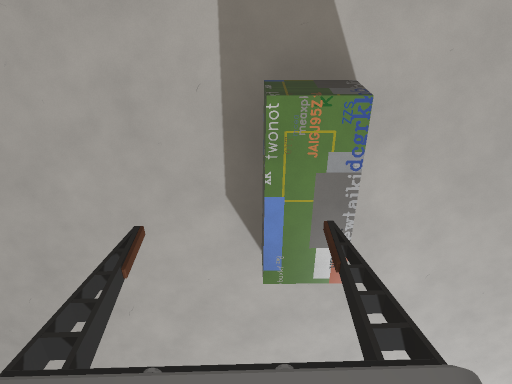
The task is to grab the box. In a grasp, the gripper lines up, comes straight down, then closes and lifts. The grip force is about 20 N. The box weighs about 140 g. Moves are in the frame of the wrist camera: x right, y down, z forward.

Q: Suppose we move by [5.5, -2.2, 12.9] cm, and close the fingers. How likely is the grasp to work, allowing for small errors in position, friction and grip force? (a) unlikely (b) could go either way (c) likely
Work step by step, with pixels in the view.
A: Open fingertips: [257, 187] and [361, 184]
Their height above the table: 2.5 cm
Way in: clear.
The fingers overlap it by 2.1 cm from their tips.
Width at the pads: 7.2 cm
Once gripped, the pads press on it head-on.
Weight: about 140 g
Center of mass: [306, 188], 0.6 cm horizontally from the middle of where it's gripped
The pads can hold that.
Answer: c
